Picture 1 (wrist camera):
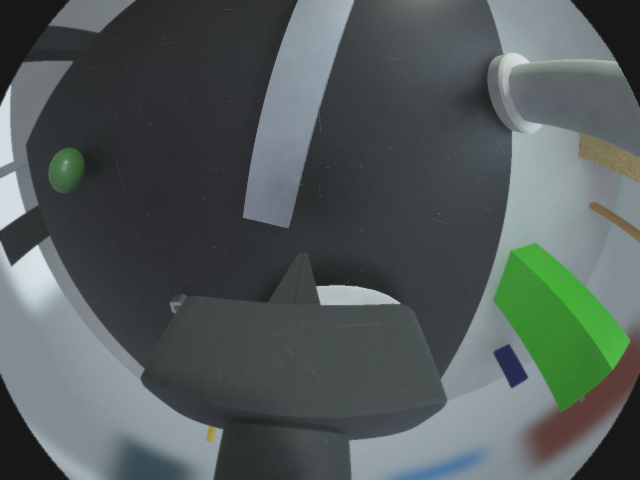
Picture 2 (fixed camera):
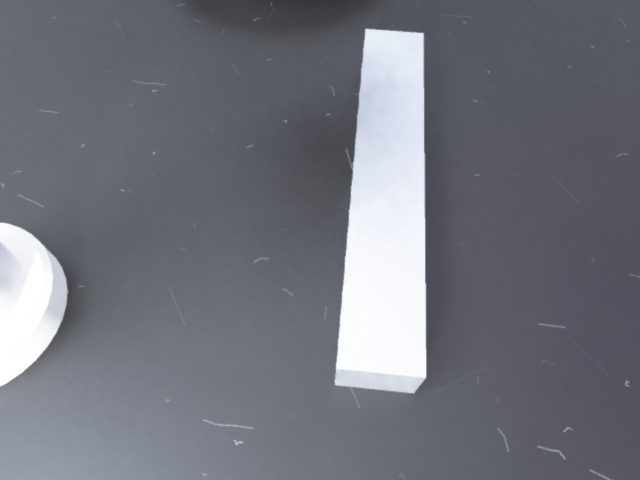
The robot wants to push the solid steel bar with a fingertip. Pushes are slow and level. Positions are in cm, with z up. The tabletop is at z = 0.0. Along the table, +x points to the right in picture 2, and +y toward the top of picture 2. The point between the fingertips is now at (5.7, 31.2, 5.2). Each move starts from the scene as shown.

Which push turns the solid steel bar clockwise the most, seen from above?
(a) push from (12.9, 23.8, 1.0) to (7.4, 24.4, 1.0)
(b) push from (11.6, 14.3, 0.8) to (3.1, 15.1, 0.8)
(b)

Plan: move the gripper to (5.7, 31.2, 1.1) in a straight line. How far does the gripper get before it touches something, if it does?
All the way

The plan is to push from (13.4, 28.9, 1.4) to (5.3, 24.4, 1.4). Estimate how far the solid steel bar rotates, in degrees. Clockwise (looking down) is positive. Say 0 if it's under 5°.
-26

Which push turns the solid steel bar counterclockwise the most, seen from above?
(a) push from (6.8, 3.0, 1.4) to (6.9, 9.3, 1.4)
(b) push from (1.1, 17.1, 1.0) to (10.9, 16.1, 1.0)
(b)

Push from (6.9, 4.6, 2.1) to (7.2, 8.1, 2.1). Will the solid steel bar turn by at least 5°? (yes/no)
no

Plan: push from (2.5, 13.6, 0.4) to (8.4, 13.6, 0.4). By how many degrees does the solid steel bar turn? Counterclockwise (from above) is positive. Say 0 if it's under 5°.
16

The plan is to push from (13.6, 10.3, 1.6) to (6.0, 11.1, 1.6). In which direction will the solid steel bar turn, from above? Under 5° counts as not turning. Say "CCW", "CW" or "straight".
CW

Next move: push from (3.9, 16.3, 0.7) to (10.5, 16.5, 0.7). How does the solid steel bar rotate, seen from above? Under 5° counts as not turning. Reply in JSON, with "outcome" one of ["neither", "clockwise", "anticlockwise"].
{"outcome": "anticlockwise"}
